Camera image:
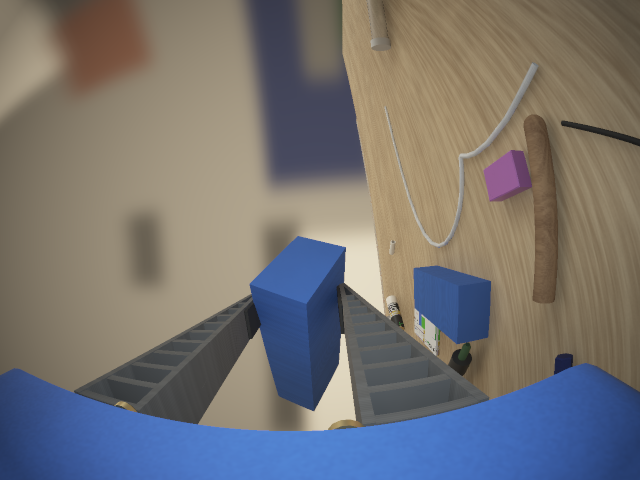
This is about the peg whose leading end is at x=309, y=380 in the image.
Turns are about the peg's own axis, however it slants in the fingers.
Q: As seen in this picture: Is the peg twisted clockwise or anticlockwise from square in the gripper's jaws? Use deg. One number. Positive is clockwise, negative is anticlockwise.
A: 26

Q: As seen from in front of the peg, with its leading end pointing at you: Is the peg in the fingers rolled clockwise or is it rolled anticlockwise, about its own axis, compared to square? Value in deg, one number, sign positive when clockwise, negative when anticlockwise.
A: -26
